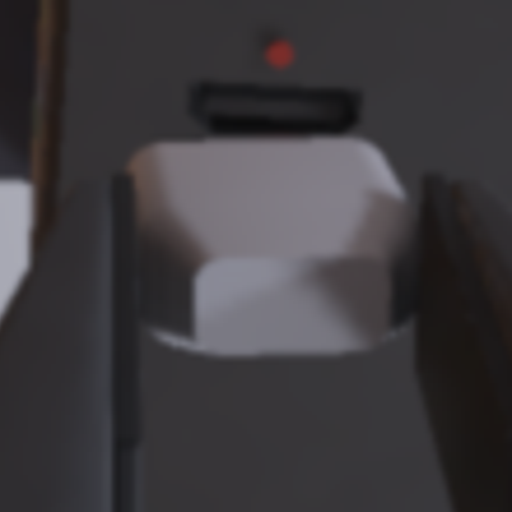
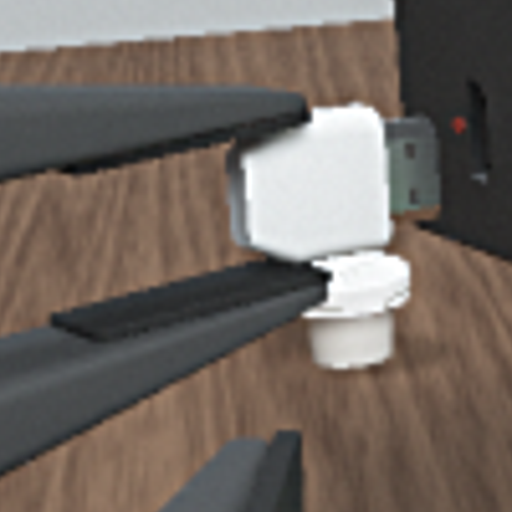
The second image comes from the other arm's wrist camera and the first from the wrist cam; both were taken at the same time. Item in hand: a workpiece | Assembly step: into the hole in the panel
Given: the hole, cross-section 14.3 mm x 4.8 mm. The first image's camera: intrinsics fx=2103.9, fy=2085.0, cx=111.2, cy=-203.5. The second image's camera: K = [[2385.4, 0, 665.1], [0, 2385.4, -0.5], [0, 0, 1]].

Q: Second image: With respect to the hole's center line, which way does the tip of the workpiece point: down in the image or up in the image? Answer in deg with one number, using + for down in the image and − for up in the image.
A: +3
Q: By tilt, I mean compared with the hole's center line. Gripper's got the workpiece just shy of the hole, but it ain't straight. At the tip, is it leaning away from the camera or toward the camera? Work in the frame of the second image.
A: Toward
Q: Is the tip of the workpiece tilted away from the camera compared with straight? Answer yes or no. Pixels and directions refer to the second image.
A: no
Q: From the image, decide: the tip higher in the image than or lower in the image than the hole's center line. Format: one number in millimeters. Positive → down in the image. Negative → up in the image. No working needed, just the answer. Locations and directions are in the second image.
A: +4
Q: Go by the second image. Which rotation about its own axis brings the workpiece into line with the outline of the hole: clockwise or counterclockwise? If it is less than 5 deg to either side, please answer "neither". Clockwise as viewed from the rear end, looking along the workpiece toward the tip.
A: neither
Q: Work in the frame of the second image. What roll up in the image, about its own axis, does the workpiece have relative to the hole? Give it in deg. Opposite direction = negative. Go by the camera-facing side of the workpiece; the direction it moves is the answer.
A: +4
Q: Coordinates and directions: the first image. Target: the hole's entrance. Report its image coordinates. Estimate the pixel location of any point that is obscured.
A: (274, 112)
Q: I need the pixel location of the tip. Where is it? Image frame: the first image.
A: (240, 162)
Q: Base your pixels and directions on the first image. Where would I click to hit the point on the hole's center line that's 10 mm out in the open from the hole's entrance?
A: (286, 159)
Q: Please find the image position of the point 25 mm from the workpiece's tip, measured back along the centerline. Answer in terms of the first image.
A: (285, 285)
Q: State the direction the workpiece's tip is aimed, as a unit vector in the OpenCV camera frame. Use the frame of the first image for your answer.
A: [-0.06, -0.16, 0.99]
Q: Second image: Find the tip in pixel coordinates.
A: (433, 167)
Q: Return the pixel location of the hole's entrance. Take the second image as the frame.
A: (479, 131)
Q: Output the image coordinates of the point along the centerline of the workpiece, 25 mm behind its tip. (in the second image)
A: (261, 194)
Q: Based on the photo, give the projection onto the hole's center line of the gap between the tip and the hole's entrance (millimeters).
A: 8 mm
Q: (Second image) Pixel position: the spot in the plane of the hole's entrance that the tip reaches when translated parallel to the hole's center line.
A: (485, 156)
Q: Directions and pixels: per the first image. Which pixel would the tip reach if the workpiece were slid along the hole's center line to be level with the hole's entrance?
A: (232, 123)
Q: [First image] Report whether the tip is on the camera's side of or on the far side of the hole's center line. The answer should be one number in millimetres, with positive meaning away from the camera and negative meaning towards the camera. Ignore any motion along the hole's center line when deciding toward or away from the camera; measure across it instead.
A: 0
